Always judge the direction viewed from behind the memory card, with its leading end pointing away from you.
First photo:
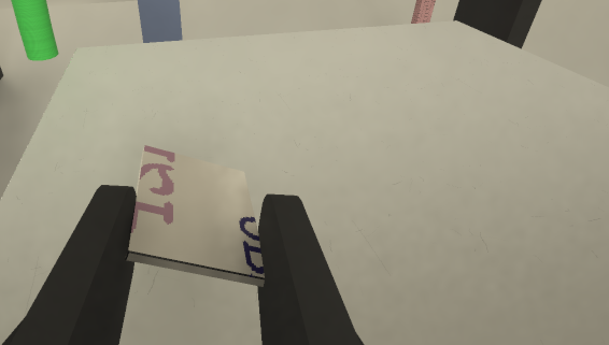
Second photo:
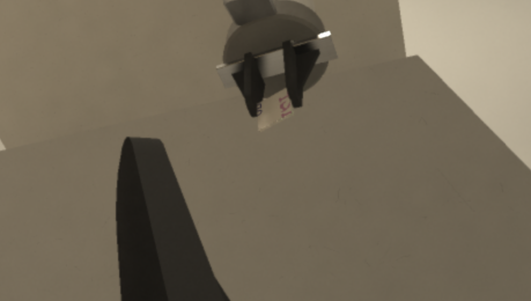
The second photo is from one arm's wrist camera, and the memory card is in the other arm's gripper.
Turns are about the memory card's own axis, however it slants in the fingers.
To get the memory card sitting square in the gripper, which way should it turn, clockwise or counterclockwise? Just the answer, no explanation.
counterclockwise

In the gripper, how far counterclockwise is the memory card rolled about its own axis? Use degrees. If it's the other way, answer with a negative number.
-17
